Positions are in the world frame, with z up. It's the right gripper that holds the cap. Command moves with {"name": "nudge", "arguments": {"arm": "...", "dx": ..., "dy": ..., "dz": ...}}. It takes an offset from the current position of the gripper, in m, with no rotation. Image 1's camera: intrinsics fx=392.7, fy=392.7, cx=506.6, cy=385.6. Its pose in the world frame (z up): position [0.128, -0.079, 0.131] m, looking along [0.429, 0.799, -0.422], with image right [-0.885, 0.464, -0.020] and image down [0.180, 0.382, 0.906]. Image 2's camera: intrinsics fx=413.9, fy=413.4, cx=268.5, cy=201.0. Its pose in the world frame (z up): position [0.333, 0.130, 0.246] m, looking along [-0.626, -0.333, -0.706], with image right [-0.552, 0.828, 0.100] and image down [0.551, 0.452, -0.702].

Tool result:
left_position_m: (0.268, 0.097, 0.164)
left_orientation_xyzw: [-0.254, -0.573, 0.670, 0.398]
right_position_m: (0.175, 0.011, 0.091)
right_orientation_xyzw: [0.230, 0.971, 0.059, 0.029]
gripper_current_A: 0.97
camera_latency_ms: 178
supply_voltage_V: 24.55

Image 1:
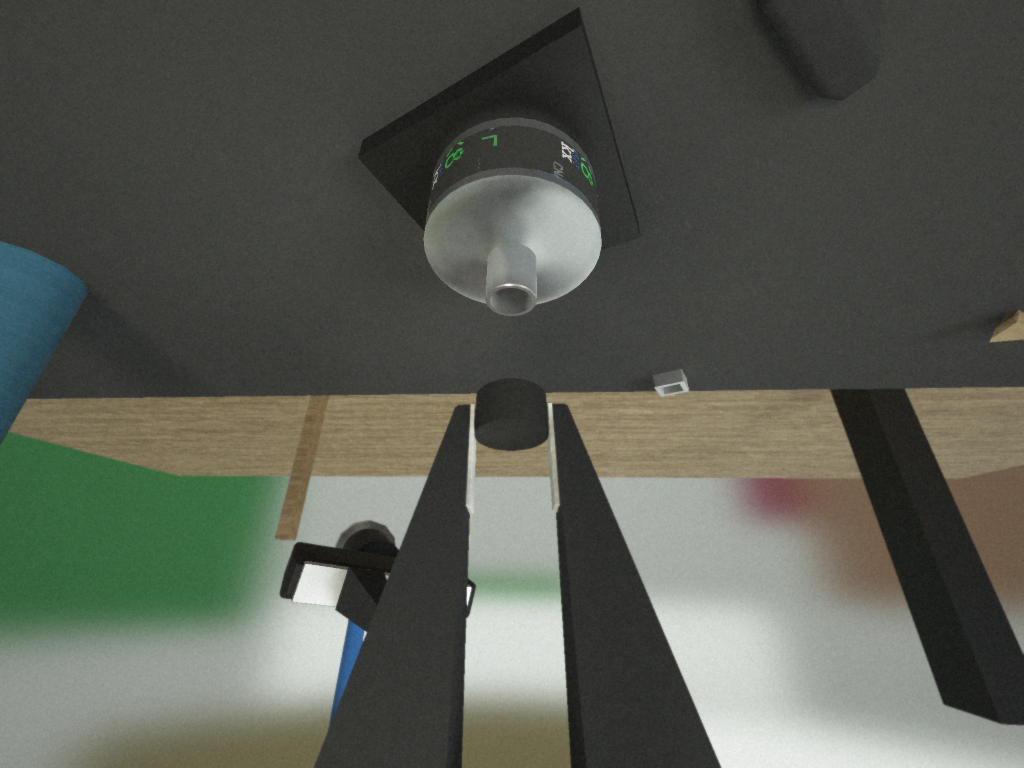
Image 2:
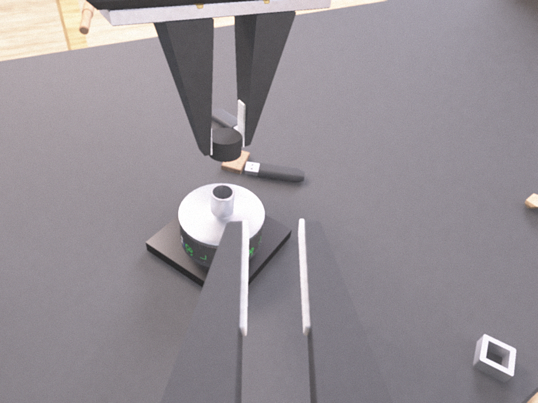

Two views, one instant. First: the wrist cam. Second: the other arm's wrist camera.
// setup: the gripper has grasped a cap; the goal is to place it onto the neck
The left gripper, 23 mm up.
{"name": "nudge", "arguments": {"arm": "left", "dx": 0.000, "dy": 0.000, "dz": 0.023}}
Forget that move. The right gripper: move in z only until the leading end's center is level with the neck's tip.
{"name": "nudge", "arguments": {"arm": "right", "dx": 0.000, "dy": 0.000, "dz": -0.033}}
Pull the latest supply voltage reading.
24.55 V
